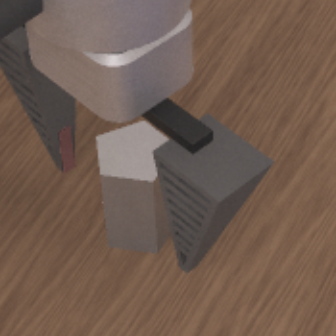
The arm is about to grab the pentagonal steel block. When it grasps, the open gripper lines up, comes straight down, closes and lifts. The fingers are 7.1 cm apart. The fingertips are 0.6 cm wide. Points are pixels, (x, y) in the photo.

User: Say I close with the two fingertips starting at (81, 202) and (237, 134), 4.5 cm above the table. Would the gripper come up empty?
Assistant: Yes.
